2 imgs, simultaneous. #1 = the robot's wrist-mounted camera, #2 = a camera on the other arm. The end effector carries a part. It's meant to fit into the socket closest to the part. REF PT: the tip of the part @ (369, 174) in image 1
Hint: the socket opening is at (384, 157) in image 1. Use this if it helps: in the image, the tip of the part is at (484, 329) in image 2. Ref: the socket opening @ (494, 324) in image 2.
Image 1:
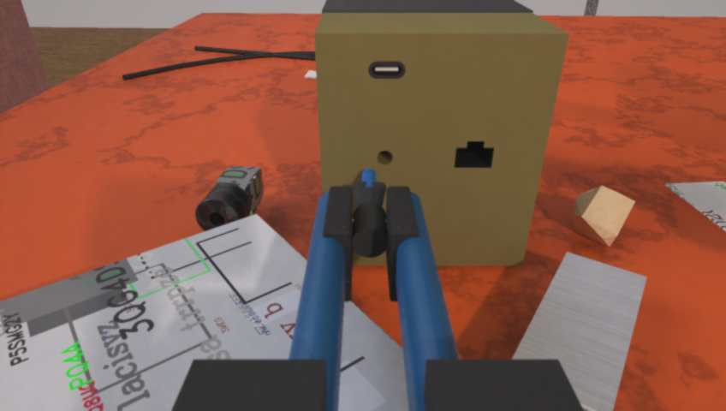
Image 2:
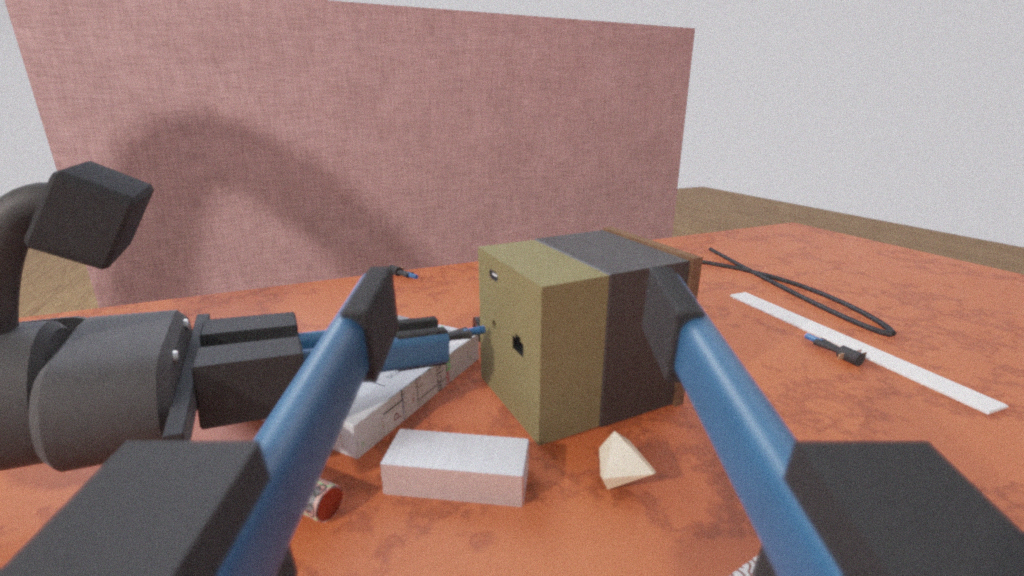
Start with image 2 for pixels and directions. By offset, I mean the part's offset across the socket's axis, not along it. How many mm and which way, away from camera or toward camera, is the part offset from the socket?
6.3 mm away from the camera.
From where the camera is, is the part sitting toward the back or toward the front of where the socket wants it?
back
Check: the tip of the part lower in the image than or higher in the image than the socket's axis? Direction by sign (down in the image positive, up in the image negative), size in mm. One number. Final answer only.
1.5
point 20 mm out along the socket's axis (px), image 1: (387, 187)
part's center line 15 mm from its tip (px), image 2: (458, 334)
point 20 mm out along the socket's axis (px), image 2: (459, 331)
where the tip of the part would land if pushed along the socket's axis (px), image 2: (490, 328)
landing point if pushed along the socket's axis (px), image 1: (369, 169)
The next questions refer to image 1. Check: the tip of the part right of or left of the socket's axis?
left
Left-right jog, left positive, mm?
-5.2 mm
